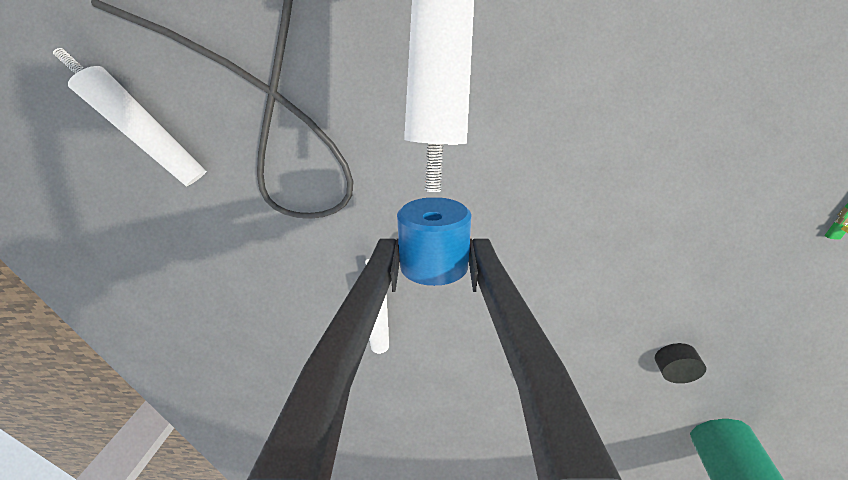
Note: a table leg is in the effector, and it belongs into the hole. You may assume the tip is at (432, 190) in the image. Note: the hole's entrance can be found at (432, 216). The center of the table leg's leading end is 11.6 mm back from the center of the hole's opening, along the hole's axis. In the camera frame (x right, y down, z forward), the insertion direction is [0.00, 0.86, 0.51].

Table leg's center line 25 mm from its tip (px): (435, 135)
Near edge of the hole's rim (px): (432, 220)
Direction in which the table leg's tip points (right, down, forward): [-0.05, 0.93, 0.35]
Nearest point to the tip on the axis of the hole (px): (432, 193)
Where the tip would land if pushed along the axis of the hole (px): (432, 212)
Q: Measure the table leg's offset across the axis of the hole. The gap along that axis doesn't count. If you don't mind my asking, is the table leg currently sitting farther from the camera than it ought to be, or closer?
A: farther
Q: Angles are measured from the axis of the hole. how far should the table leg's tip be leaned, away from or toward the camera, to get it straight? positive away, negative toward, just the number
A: +10°
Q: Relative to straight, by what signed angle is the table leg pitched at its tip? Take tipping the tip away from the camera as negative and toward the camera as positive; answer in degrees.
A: +10°
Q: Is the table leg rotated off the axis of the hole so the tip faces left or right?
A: Left
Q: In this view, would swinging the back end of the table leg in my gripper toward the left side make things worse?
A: No
